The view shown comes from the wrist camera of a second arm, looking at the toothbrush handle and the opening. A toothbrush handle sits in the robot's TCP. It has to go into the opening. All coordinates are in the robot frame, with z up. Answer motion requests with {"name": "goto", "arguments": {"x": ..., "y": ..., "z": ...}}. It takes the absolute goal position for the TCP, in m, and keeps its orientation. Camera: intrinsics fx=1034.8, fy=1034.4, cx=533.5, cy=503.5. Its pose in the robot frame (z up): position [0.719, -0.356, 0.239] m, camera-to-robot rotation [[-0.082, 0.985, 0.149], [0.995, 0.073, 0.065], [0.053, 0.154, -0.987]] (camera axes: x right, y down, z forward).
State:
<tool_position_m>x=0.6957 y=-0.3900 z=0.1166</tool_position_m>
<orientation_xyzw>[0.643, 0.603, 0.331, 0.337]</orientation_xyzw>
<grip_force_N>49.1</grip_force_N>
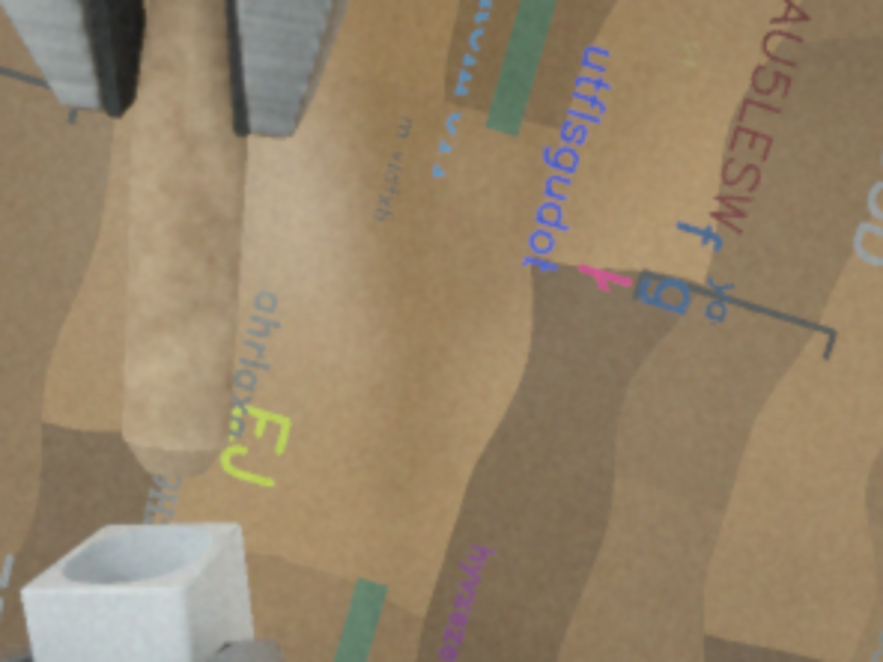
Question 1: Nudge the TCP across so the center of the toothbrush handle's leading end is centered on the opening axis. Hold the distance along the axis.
{"name": "goto", "arguments": {"x": 0.6977, "y": -0.3915, "z": 0.1288}}
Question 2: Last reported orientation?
[0.643, 0.603, 0.331, 0.337]
